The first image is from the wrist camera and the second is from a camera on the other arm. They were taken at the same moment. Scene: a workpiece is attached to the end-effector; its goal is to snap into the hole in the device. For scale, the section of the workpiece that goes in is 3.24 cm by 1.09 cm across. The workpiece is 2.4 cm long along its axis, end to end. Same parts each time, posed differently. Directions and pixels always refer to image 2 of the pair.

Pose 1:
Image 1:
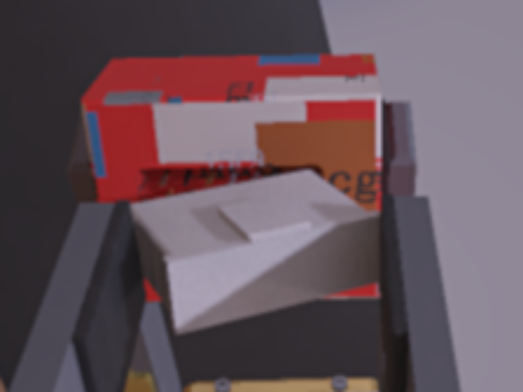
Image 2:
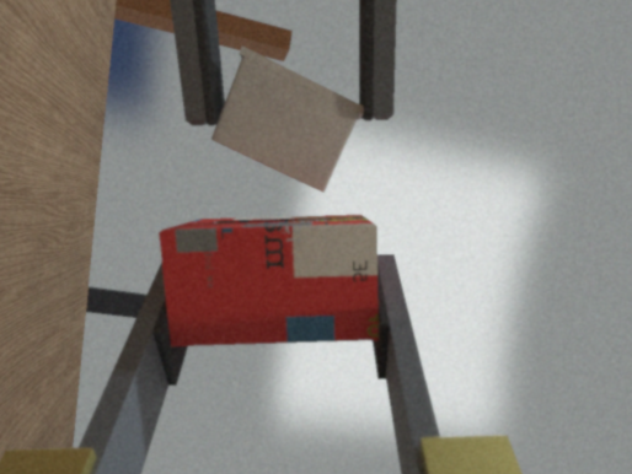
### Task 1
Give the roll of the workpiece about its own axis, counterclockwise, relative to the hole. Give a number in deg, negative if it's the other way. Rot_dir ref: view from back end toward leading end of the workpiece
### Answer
0
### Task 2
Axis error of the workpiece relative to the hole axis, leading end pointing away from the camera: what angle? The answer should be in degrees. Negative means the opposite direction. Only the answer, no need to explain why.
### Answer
+3
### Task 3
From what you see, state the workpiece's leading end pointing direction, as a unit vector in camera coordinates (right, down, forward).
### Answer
[-0.42, 0.88, 0.23]

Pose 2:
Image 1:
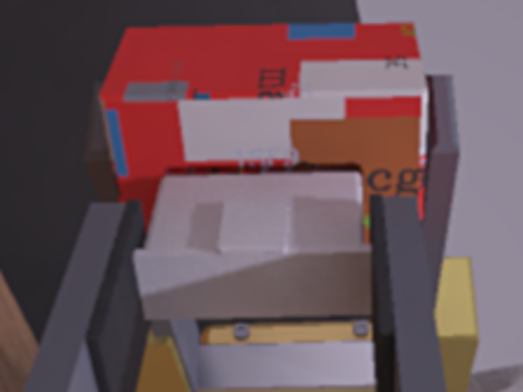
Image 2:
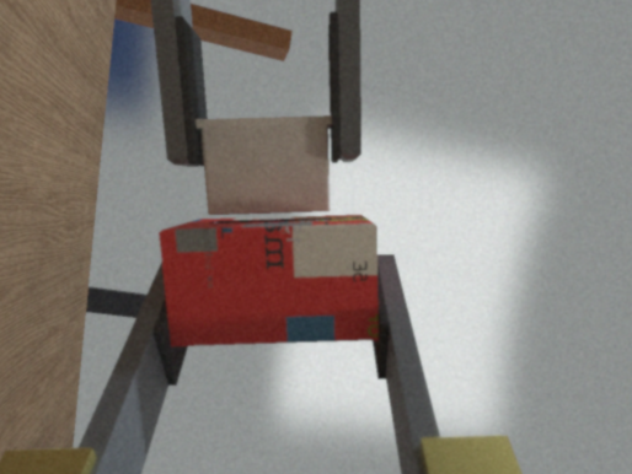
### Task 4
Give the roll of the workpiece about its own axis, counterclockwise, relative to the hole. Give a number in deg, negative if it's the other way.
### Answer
0
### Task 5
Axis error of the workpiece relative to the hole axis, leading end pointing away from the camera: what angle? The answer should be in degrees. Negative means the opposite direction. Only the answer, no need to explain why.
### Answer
0
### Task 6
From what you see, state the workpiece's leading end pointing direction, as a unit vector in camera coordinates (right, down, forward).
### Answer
[0.03, 0.97, 0.25]

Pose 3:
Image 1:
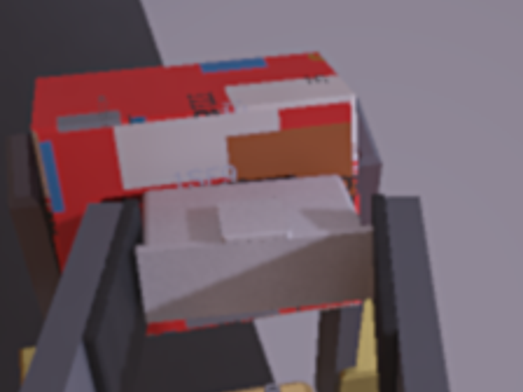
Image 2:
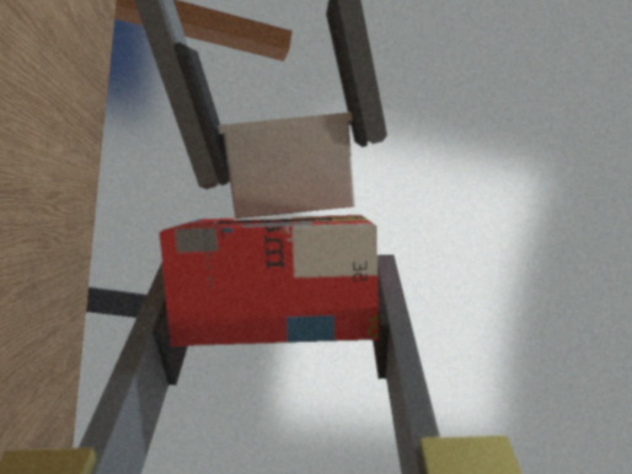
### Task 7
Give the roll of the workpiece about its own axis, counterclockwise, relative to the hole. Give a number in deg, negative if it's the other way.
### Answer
-1
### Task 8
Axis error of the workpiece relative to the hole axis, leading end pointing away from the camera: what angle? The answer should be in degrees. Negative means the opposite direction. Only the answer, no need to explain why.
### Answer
-1
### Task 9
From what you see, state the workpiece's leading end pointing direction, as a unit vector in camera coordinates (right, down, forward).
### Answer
[0.09, 0.96, 0.25]

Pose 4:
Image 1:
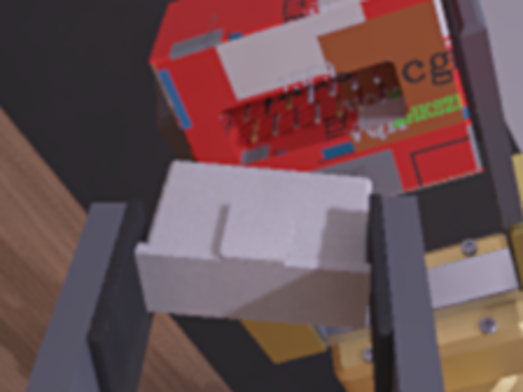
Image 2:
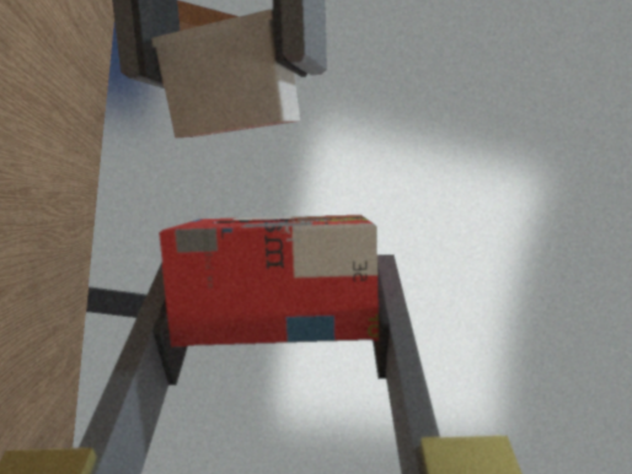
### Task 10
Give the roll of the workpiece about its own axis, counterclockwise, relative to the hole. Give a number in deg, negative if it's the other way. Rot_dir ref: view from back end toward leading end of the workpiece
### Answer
-21
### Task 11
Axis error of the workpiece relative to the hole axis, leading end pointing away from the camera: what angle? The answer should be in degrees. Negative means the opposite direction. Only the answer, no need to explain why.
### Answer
+4
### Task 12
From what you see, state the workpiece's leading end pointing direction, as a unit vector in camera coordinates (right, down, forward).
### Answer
[0.12, 0.94, 0.33]
